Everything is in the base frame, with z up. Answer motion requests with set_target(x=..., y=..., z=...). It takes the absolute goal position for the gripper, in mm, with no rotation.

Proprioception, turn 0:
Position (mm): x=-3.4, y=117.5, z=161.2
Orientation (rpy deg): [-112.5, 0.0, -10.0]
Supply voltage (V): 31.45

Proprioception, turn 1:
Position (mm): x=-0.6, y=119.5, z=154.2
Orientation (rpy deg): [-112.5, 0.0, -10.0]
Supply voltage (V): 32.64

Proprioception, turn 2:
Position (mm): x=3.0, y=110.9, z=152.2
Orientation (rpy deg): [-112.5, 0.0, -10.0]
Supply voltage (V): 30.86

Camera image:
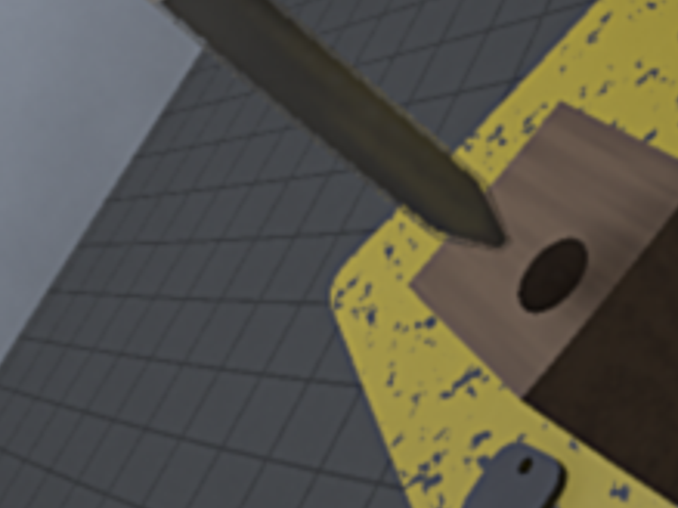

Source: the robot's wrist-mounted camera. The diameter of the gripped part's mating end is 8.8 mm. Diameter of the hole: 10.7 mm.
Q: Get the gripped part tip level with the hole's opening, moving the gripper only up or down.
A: set_target(x=3.0, y=110.9, z=144.3)

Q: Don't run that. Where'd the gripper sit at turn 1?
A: x=-0.6, y=119.5, z=154.2
